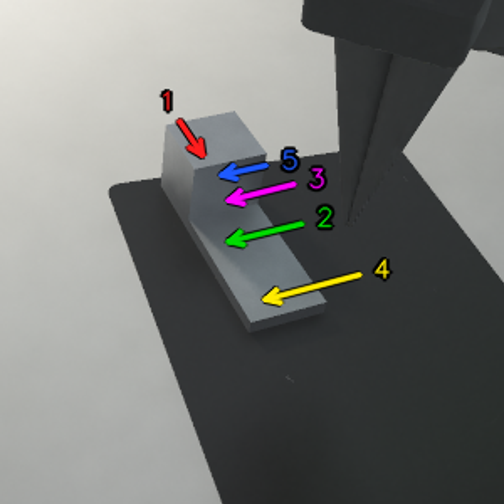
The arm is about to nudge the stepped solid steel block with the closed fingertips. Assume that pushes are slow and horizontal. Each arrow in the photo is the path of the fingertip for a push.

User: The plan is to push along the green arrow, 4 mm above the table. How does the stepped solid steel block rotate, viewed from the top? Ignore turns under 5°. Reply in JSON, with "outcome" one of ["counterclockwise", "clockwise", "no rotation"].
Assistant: {"outcome": "clockwise"}
